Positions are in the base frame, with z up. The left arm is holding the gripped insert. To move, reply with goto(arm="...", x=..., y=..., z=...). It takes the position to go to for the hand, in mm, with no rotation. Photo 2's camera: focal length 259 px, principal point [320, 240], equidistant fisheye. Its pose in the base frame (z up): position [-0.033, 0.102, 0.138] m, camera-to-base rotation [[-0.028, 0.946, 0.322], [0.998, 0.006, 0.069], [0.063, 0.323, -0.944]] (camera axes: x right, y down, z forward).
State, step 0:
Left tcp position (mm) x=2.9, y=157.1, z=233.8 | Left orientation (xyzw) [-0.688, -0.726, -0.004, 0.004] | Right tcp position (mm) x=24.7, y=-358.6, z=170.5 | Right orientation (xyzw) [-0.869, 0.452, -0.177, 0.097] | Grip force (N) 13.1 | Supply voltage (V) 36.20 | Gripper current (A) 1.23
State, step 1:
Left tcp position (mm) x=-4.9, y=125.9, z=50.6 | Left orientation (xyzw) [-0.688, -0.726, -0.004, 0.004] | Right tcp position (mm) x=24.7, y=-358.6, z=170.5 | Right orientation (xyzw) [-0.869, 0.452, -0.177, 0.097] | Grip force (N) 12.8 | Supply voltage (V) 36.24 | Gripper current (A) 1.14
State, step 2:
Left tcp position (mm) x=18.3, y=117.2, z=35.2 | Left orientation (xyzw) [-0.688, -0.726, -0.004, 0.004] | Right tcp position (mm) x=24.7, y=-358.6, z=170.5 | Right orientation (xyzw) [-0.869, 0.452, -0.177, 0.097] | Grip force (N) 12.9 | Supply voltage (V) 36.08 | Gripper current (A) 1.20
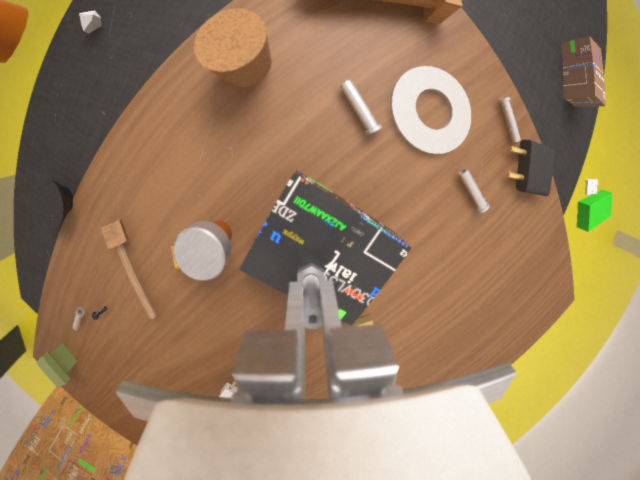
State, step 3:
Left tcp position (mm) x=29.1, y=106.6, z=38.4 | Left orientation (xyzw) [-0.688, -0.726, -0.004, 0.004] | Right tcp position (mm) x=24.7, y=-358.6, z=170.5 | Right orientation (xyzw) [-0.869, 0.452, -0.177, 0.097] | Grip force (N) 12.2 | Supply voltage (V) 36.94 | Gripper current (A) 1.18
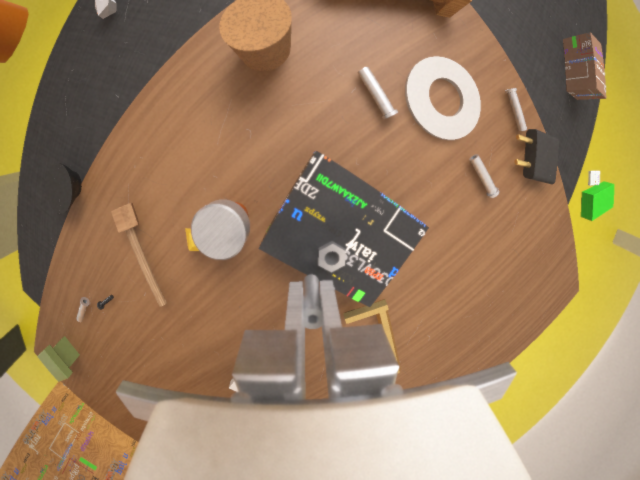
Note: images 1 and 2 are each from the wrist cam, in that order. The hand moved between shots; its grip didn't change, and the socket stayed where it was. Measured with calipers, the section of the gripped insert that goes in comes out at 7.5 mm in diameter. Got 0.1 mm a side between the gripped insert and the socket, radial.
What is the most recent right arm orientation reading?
[-0.869, 0.452, -0.177, 0.097]
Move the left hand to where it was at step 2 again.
goto(arm="left", x=18.3, y=117.2, z=35.2)
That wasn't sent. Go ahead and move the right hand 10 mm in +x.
goto(arm="right", x=34.7, y=-358.6, z=170.5)
